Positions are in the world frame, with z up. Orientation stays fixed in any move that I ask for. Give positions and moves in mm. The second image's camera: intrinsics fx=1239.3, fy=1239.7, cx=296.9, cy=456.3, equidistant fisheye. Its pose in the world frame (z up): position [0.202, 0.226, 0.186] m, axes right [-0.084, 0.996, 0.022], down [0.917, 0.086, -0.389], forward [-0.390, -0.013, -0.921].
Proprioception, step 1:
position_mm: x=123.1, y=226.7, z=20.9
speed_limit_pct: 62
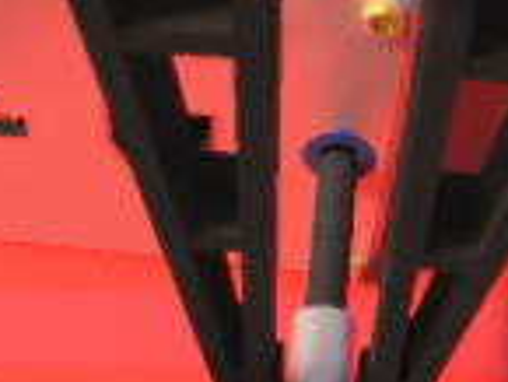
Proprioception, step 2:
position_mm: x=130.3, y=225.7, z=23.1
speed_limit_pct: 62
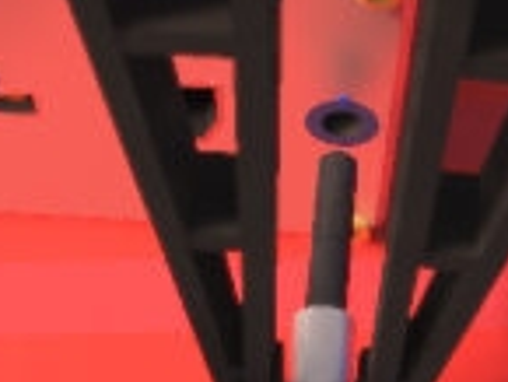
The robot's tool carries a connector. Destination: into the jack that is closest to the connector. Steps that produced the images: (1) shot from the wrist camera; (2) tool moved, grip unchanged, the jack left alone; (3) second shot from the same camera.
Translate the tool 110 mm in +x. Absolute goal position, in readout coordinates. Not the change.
x=240.3, y=225.7, z=23.1
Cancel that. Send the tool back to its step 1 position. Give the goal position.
x=123.1, y=226.7, z=20.9
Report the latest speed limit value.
62%
